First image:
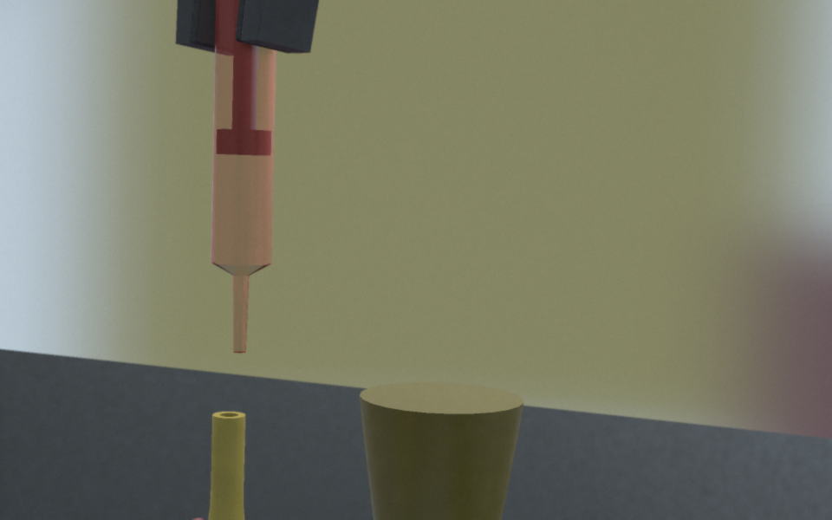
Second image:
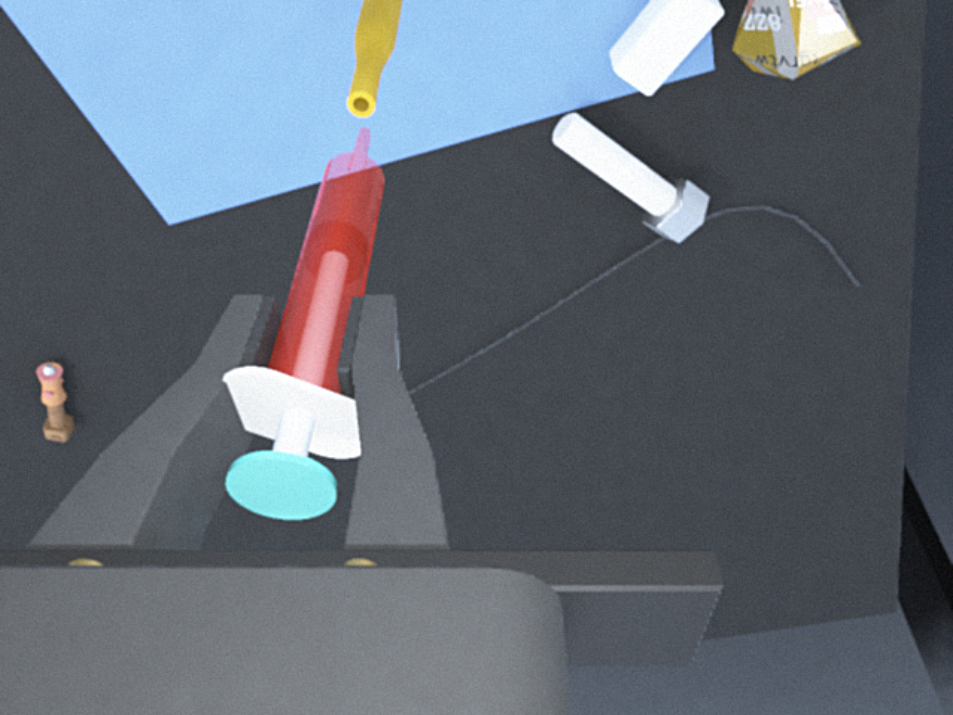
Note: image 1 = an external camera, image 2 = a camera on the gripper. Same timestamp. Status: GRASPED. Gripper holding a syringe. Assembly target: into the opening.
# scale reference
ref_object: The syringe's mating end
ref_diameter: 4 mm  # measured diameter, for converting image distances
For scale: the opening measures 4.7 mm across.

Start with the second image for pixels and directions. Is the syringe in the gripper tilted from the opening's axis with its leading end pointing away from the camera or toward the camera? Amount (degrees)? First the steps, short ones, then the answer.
If it were straight, the syringe would be seen about 31° from end-on
It's seen about 31° from end-on
Its back end leans 31 - 31 = 0°
Answer: 0 degrees
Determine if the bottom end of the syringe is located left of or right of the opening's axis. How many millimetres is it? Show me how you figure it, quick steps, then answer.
Leading end at x=365, y=132, opening at x=361, y=104
Gap along the axis ≈ 16.1 mm
Pushed straight in, it lands at x=371, y=103
Its miss has a component of 9.4 px right
Scale that way ≈ 3.6 px/mm
Offset = 9.4 / 3.6 = 2.6 mm
Answer: right, 2.6 mm
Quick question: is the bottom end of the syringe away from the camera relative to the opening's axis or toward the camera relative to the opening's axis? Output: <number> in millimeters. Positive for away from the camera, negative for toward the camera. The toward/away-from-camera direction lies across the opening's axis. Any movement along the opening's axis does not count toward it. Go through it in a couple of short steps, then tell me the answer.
The second image: leading end at x=365, y=132, opening at x=361, y=104
The first image: leading end at x=239, y=352, opening at x=229, y=414
Let g be the gap along the axis, d the offset away from the second image's camera, and s the offset to the right in the second image
s ≈ 2.6 mm
In the second image it looks 6.7 mm out along the axis: 0.49 g + 0.87 d - 0.01 s = 6.7
In the first image it looks 15.4 mm out along the axis: 0.98 g - 0.08 d - 0.19 s = 15.4
Solving: g = 16.1 mm, d = -1.3 mm
Answer: -1.3
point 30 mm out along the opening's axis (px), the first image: x=231, y=295
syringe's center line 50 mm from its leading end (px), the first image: x=243, y=149
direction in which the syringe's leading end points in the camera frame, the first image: [-0.03, 1.00, 0.07]
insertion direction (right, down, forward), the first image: [-0.04, 1.00, 0.08]
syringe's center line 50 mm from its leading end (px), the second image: x=338, y=248
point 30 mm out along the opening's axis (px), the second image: x=348, y=162
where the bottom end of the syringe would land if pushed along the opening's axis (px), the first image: x=237, y=416
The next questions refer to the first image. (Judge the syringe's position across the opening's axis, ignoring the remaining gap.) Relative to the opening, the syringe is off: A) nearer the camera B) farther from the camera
A
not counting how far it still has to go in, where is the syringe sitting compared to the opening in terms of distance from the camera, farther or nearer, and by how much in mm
nearer, 1.9 mm
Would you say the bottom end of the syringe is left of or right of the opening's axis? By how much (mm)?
right, 2.2 mm
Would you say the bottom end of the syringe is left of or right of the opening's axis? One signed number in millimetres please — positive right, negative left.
2.2
